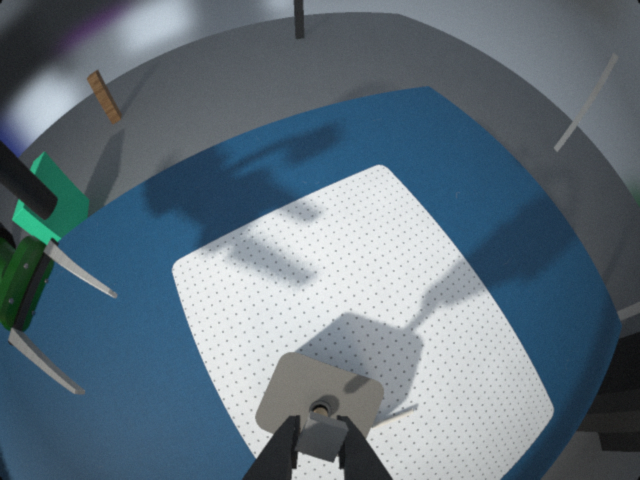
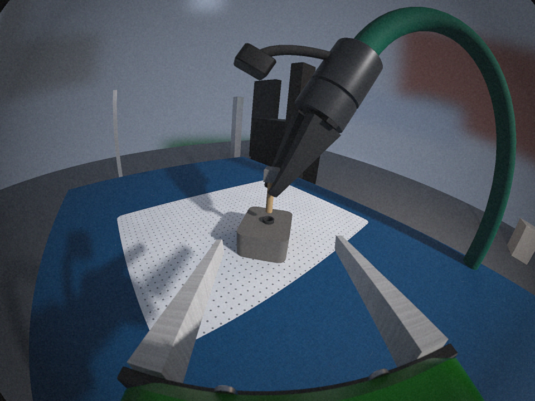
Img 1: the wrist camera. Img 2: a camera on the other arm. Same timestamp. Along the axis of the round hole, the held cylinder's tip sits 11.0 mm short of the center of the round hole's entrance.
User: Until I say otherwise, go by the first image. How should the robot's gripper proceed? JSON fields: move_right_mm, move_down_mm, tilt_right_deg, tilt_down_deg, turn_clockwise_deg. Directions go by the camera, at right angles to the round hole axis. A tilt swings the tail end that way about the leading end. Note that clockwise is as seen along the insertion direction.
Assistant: {"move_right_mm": 0.1, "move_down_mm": 0.7, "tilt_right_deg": 0, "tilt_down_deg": 0, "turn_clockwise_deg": 0}
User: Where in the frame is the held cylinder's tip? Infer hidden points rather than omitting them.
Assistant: (320, 413)
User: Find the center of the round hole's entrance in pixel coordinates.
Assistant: (320, 411)
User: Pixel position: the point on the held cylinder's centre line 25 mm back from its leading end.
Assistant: (320, 422)
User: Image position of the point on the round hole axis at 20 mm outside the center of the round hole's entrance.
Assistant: (320, 417)
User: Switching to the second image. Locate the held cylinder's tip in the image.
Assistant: (268, 212)
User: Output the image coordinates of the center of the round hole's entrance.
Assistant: (268, 218)
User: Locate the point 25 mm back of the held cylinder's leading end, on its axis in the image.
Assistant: (270, 196)
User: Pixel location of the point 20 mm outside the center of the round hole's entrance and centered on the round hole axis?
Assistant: (269, 206)
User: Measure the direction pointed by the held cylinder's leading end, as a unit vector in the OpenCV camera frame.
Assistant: [-0.08, 0.90, 0.43]
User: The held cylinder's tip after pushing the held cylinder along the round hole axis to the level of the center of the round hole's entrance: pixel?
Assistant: (268, 218)
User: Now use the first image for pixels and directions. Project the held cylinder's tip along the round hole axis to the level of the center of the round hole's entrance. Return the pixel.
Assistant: (320, 410)
